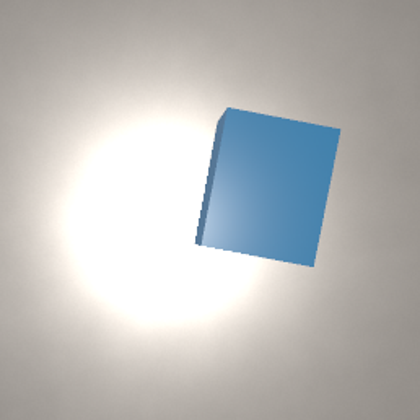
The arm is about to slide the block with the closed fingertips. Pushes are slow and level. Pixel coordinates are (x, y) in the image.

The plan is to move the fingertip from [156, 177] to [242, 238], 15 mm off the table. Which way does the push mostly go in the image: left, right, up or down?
right

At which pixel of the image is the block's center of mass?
[262, 190]

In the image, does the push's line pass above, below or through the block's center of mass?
Below it

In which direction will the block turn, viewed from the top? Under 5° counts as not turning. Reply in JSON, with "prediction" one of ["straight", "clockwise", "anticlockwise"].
{"prediction": "anticlockwise"}
